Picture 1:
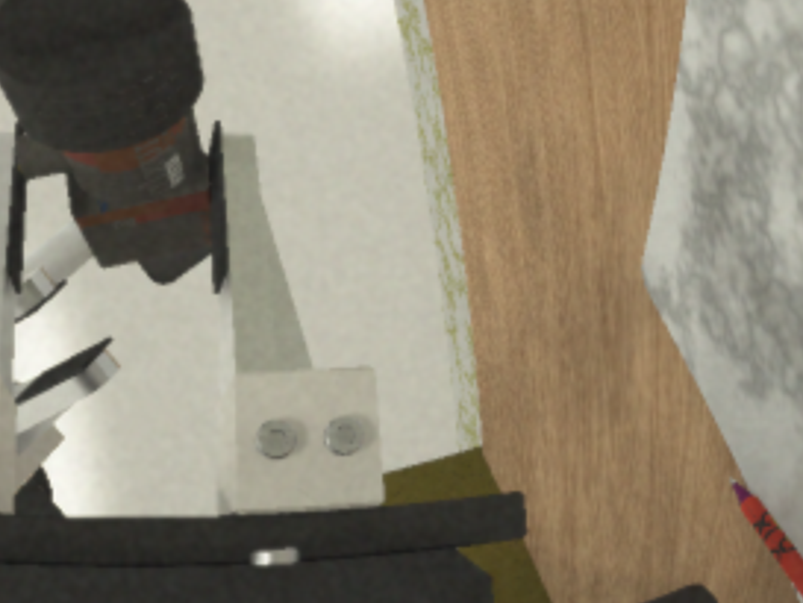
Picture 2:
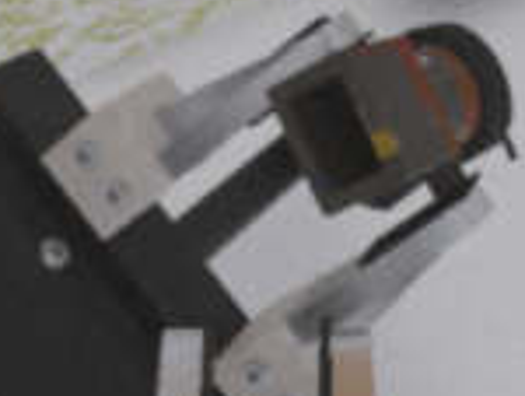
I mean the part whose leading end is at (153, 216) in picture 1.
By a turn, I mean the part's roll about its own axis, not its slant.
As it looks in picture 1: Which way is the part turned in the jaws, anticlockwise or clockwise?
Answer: Anticlockwise
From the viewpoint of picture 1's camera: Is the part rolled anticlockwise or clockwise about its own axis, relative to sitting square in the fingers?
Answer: Anticlockwise
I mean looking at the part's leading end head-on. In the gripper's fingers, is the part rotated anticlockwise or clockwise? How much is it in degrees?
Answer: Clockwise, 9°
